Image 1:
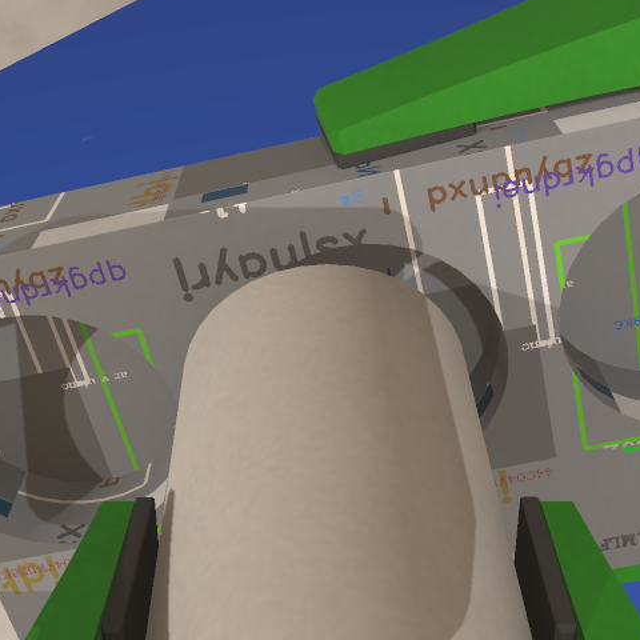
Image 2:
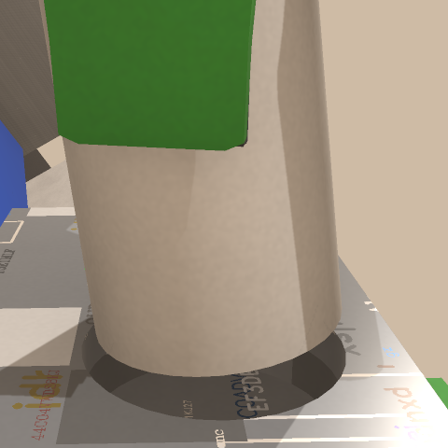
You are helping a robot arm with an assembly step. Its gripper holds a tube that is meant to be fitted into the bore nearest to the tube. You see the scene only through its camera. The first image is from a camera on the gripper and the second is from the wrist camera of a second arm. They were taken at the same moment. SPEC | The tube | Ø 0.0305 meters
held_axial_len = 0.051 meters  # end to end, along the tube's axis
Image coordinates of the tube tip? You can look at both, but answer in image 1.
[325, 383]
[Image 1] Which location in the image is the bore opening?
[367, 372]
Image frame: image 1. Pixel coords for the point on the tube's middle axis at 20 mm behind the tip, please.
[331, 522]
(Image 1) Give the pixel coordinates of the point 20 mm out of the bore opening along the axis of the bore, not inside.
[378, 487]
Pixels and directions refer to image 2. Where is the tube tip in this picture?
[216, 311]
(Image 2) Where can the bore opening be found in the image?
[211, 343]
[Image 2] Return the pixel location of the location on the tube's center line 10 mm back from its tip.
[207, 236]
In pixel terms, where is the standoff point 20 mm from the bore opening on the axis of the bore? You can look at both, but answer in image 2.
[212, 182]
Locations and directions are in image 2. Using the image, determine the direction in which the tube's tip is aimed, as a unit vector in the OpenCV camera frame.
[0.14, 0.96, 0.25]
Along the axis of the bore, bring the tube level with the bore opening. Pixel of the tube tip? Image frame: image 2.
[216, 325]
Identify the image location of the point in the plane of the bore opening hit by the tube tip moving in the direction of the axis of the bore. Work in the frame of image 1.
[324, 373]
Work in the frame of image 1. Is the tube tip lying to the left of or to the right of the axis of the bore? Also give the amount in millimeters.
Left, 4.7 mm
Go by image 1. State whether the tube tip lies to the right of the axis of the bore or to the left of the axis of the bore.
Left
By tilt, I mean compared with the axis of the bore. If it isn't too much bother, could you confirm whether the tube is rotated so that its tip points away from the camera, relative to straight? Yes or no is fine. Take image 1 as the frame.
No
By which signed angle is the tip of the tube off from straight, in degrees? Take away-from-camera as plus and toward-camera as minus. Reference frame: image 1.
-7°
